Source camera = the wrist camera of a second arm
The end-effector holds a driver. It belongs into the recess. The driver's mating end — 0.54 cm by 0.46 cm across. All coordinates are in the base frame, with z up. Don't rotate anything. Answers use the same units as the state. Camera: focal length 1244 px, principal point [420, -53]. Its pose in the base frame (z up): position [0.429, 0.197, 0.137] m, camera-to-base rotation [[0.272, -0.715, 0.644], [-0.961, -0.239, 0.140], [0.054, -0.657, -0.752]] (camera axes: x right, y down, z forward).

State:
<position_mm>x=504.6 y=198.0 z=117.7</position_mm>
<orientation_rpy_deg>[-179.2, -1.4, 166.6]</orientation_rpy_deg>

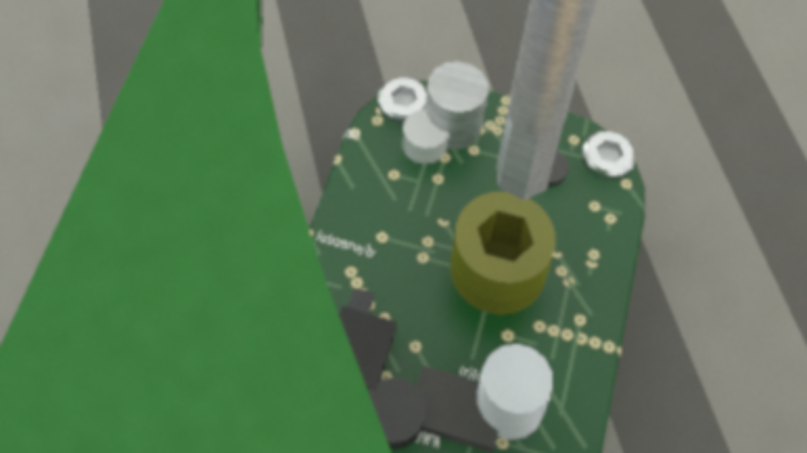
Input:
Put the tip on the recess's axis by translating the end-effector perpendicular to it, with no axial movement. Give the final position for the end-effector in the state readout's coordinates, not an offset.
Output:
x=505.3 y=198.3 z=117.7
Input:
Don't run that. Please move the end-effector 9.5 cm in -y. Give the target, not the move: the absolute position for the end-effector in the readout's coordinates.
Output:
x=504.6 y=103.0 z=117.7
